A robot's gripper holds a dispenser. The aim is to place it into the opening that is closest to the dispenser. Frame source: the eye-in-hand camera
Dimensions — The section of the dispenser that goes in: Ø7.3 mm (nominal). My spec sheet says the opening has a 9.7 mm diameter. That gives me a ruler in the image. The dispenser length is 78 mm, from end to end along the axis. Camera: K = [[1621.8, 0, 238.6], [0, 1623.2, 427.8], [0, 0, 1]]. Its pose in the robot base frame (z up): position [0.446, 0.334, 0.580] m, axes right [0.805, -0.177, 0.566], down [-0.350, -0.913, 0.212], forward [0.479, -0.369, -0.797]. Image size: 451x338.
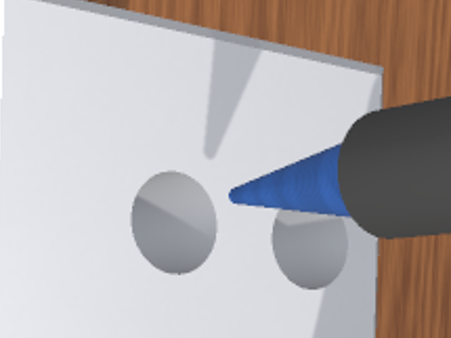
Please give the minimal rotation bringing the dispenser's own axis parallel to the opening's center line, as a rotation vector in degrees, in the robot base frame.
[-2, 1, 0]
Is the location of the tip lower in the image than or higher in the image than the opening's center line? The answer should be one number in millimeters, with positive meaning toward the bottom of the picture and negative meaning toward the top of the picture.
-1.4
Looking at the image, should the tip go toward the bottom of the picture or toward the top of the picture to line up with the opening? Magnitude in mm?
Down, 1.4 mm
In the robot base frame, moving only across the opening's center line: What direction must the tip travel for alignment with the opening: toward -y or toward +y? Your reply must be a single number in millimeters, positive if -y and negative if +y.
+0.9
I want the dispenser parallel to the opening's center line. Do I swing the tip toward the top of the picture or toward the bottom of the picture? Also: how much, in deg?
Down, 1.9°
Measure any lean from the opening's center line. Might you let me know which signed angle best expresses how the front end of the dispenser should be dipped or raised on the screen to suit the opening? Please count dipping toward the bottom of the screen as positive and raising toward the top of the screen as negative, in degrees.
+1.9°
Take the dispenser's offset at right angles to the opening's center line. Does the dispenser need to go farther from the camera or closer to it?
Closer to the camera, by 3.0 mm.
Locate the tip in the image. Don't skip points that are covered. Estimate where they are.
[235, 195]
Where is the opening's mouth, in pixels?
[174, 222]
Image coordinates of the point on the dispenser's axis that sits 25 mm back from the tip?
[419, 170]
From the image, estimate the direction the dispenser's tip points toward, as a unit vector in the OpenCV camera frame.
[-0.59, -0.03, 0.81]
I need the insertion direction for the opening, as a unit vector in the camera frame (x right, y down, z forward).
[-0.59, 0.00, 0.81]
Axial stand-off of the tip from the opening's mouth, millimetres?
6.2 mm
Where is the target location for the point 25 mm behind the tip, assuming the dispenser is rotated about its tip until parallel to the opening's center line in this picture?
[418, 159]
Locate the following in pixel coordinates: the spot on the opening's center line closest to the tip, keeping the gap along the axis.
[212, 215]
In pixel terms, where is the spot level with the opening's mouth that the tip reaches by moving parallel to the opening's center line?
[197, 203]
